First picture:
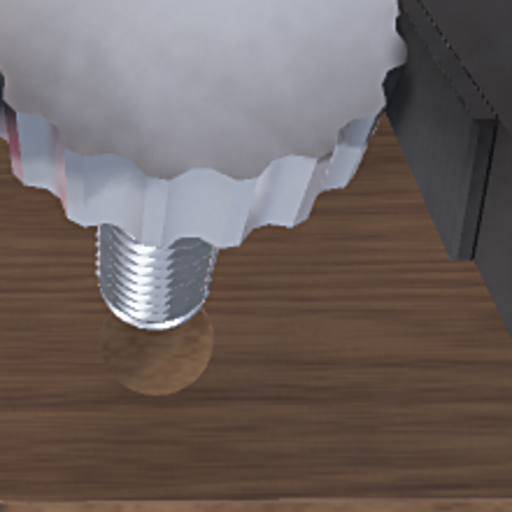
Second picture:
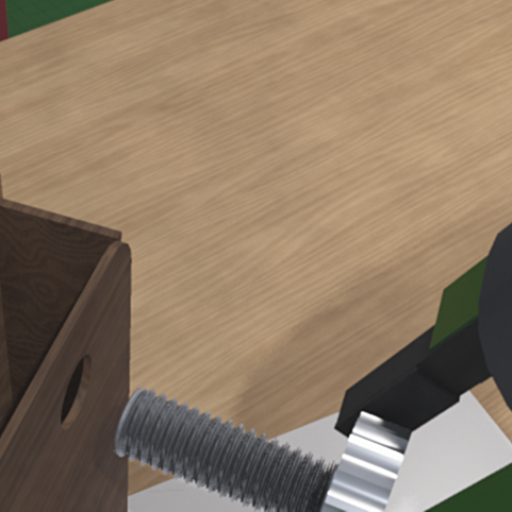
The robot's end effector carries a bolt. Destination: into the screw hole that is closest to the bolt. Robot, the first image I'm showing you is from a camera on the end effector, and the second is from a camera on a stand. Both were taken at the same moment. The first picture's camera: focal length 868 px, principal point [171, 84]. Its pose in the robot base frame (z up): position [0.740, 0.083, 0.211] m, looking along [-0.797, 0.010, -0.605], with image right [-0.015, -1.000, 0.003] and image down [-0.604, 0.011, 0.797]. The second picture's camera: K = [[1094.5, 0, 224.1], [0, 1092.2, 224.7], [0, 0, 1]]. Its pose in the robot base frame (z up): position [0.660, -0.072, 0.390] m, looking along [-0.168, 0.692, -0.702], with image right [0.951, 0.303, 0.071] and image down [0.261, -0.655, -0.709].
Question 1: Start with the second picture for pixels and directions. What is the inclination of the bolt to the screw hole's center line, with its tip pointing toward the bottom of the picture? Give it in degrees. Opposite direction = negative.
-5

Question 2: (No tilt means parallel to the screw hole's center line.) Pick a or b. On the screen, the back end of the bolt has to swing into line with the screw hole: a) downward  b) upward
b

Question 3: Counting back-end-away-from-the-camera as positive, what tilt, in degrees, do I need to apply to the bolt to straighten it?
2 degrees

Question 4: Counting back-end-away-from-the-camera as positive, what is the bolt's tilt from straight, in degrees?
-2 degrees

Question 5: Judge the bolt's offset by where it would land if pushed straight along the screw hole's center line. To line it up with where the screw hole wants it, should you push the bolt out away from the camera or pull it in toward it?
Pull in

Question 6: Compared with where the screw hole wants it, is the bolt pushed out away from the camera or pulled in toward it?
Pushed out

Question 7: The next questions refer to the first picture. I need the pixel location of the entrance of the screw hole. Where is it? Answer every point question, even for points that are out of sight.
[156, 337]

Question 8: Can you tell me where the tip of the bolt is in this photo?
[154, 277]

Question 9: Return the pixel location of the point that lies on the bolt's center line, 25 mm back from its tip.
[163, 204]

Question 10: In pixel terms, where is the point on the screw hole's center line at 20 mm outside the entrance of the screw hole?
[153, 292]

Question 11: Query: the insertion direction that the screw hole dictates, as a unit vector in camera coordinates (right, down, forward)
[0.01, 0.60, 0.80]

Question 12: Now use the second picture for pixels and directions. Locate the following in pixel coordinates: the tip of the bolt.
[128, 418]

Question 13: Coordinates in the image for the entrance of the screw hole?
[76, 391]

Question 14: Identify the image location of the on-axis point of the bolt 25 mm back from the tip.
[214, 453]

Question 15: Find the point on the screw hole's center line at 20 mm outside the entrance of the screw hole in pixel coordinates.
[147, 413]

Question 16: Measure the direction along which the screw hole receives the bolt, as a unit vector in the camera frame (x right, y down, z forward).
[-0.95, -0.26, 0.17]

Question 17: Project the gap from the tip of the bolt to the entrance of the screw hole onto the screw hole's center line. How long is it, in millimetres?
15 mm

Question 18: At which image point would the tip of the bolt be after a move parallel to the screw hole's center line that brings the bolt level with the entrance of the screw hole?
[77, 403]

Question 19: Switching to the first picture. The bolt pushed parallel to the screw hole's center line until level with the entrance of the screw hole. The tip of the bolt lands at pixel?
[156, 310]

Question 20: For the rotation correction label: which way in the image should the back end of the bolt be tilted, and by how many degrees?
Left, 5°
